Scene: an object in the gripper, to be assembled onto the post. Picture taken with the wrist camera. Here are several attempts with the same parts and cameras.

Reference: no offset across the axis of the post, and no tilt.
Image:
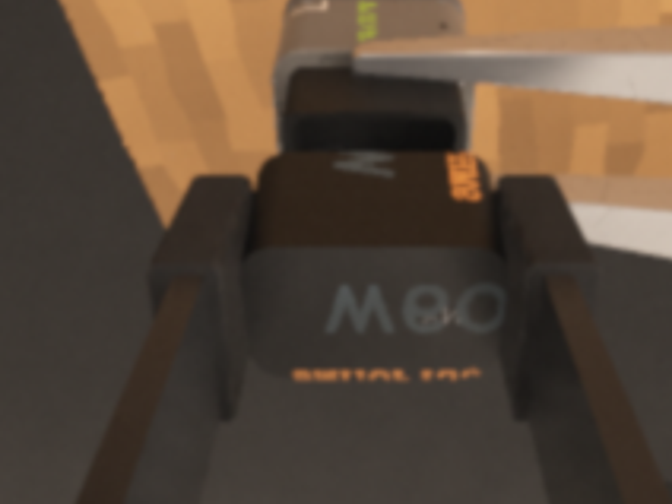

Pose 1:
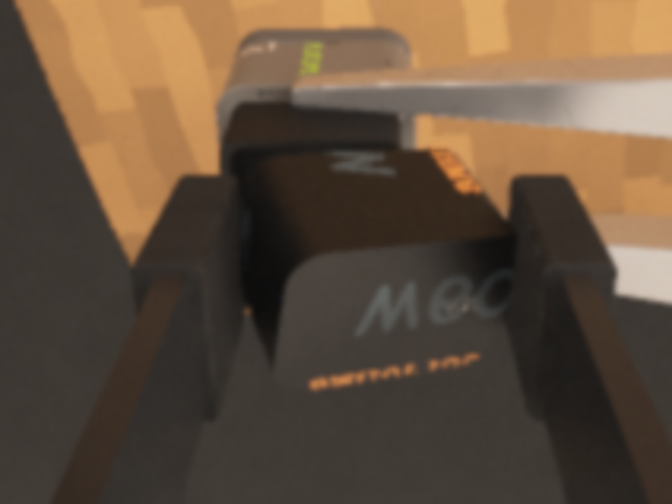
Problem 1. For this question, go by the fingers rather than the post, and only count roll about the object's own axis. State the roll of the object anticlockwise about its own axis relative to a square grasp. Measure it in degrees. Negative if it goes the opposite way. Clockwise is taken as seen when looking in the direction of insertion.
-10.9
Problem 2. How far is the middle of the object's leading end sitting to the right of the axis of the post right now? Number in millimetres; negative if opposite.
+7
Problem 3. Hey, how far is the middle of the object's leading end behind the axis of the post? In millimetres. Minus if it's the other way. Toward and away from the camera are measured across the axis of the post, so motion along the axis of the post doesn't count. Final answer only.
-5
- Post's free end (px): (311, 194)

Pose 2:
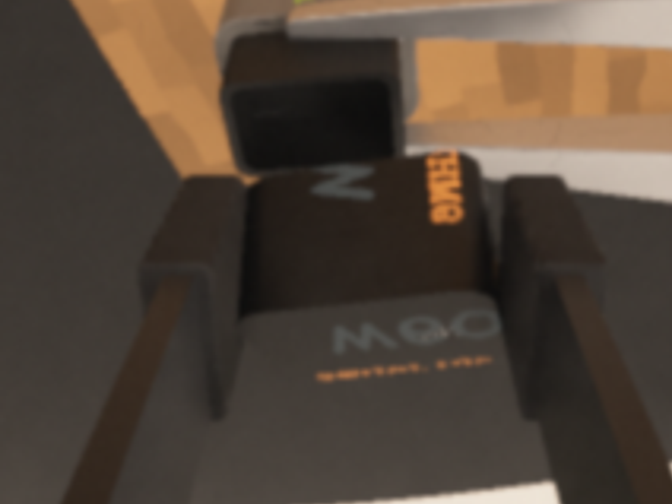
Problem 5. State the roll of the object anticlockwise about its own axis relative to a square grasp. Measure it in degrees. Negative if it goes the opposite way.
+12.8
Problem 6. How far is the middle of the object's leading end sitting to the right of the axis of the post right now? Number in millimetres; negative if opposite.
+11
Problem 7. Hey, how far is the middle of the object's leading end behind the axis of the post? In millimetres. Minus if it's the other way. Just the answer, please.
-1
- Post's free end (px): (314, 127)
